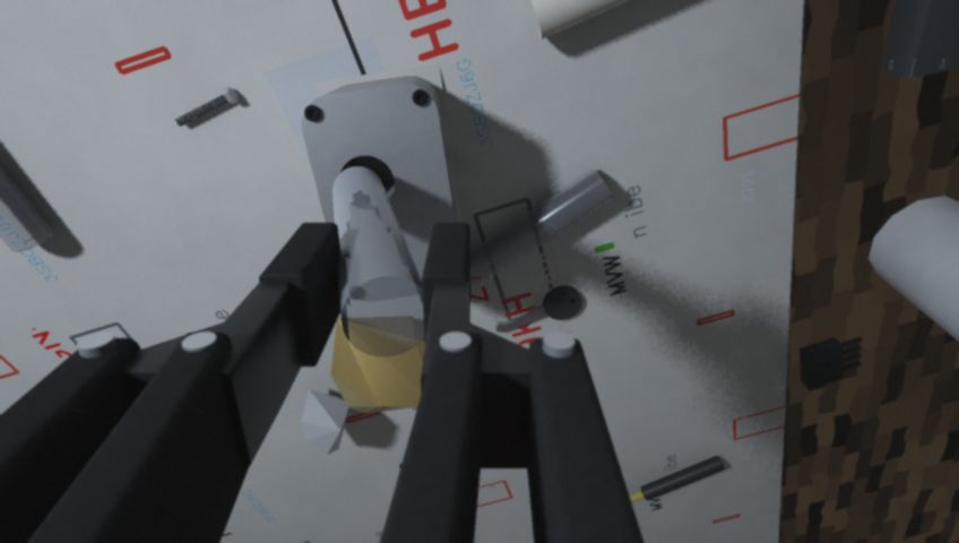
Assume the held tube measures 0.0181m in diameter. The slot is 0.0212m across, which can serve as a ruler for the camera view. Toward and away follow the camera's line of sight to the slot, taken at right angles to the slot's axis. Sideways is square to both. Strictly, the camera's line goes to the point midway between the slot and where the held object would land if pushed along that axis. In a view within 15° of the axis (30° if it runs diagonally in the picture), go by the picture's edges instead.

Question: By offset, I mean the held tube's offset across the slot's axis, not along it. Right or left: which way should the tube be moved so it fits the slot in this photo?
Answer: right
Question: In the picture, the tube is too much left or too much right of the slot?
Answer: Too much left
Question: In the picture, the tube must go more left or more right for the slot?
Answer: More right
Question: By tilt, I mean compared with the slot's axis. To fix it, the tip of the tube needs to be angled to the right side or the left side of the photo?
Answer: It needs to be angled to the right side.
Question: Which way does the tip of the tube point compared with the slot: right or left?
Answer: Left
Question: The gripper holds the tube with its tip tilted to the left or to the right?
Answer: The tip is tilted to the left.
